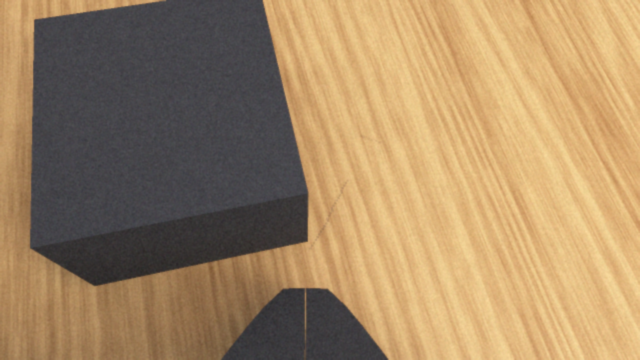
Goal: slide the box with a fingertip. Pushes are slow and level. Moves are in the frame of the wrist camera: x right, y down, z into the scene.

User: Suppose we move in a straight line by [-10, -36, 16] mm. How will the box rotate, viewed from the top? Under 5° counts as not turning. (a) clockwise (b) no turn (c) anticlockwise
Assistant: c
